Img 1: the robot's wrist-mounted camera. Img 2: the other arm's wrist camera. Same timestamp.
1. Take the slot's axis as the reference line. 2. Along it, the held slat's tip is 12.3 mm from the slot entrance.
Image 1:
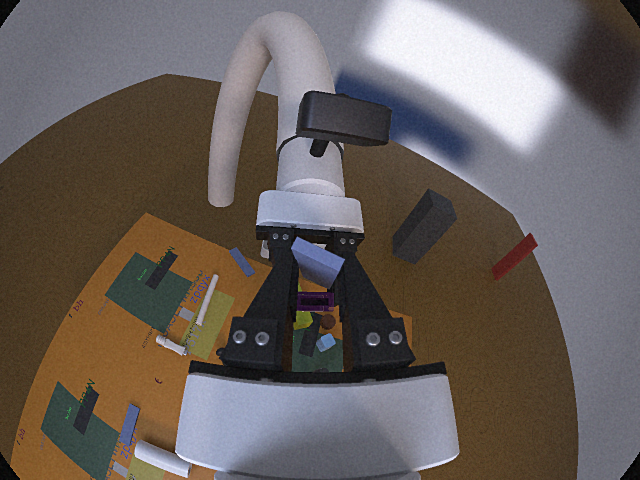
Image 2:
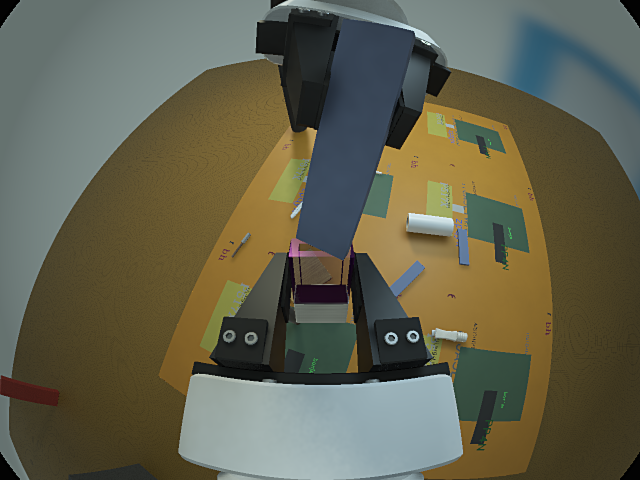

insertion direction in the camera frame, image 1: [-0.22, 0.29, 0.93]
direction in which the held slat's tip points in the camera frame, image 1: [-0.01, 0.29, 0.96]
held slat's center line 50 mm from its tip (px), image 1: (317, 267)

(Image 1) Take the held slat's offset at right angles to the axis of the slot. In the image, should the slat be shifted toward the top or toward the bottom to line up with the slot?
Toward the bottom

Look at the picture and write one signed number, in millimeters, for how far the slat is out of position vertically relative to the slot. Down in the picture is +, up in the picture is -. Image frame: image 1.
-15.1 mm
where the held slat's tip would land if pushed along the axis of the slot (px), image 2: (321, 268)
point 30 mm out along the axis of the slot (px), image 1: (323, 299)
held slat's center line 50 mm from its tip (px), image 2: (355, 118)

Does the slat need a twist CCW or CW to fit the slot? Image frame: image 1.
It needs a 26° twist CCW.

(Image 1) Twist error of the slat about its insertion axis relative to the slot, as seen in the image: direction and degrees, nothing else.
clockwise 26°

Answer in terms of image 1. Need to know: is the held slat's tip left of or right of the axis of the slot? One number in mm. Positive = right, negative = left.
-0.1
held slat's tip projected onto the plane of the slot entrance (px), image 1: (314, 282)
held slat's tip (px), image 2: (321, 246)

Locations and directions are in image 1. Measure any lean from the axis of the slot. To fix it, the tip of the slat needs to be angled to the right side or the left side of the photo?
It needs to be angled to the left side.

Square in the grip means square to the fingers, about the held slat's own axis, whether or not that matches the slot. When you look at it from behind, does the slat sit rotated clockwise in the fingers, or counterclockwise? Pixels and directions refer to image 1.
clockwise

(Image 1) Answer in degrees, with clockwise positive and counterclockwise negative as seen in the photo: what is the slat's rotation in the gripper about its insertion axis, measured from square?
+26°
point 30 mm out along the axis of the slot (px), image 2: (321, 189)
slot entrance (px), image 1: (314, 301)
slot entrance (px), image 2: (321, 247)
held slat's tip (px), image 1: (317, 280)
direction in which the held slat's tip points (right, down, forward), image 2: [-0.20, 0.79, 0.58]

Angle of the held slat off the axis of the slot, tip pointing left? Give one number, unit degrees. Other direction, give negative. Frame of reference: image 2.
+12

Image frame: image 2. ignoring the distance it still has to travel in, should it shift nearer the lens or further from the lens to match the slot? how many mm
further from the lens, 15.1 mm

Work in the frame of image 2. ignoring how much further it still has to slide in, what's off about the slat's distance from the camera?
it's too close
